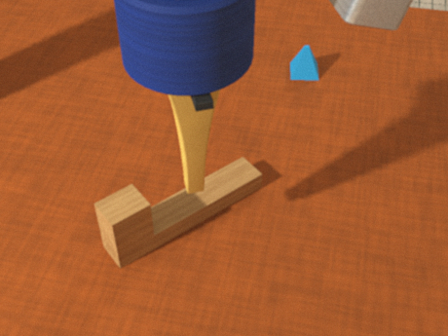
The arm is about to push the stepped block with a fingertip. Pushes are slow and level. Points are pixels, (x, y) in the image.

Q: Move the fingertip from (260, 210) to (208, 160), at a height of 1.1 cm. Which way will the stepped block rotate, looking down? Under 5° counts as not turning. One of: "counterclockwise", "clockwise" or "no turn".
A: counterclockwise
